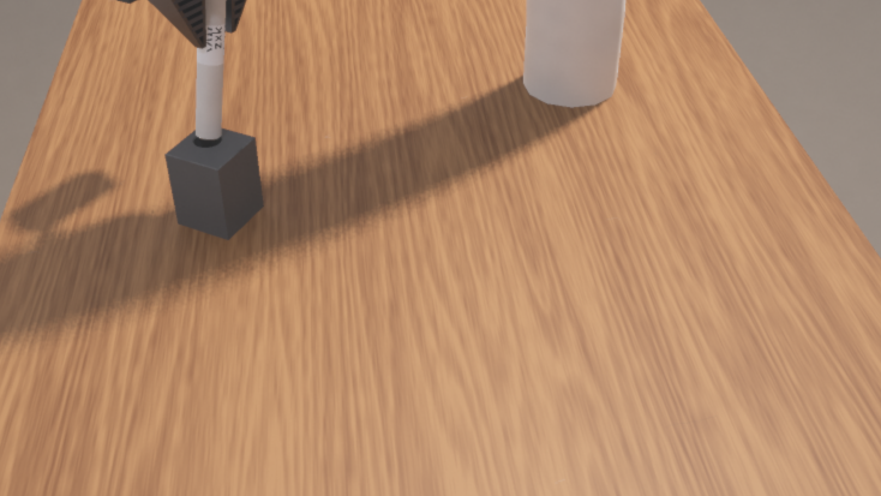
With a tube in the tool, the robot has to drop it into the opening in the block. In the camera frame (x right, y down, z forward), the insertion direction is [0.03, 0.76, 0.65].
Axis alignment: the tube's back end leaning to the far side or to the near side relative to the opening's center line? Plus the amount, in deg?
far side, 8°
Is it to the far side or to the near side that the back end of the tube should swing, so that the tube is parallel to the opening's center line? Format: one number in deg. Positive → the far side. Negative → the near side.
-8
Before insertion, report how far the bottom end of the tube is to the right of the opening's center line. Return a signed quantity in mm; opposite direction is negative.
0.9
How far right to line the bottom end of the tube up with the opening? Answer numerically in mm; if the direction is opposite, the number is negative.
-0.9
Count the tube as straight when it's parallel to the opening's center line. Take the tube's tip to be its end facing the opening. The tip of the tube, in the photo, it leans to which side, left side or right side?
left
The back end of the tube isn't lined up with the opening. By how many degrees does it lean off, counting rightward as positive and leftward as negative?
+10°
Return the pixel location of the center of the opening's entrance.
(207, 139)
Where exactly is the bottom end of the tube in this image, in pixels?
(208, 135)
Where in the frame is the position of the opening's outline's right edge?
(221, 137)
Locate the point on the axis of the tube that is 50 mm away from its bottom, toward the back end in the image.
(210, 63)
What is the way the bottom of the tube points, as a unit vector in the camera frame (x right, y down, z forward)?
[-0.11, 0.85, 0.52]
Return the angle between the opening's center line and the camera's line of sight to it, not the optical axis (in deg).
59°
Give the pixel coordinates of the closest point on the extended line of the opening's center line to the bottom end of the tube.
(207, 135)
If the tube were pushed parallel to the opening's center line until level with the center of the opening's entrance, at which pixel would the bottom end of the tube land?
(208, 139)
